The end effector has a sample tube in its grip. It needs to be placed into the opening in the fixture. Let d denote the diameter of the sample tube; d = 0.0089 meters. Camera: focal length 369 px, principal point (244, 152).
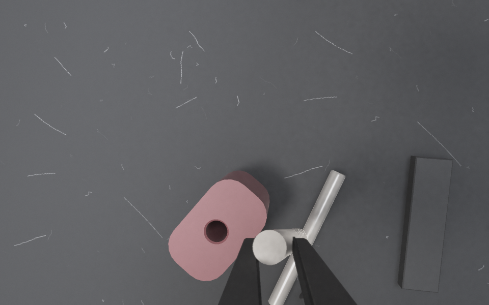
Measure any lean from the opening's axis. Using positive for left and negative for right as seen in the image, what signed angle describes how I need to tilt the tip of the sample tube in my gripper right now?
10.4°

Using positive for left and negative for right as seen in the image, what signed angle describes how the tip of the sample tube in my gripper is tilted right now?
-10.4°

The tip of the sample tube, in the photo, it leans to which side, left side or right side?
right

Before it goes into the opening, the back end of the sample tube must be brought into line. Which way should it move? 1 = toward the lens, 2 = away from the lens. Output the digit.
2

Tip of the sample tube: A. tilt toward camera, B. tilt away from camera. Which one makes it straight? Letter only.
A

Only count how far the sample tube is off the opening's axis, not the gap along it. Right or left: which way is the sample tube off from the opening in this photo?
It's off to the right.

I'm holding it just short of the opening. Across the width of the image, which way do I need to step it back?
To the left.

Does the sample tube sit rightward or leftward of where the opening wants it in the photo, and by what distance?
Rightward, 39.7 mm
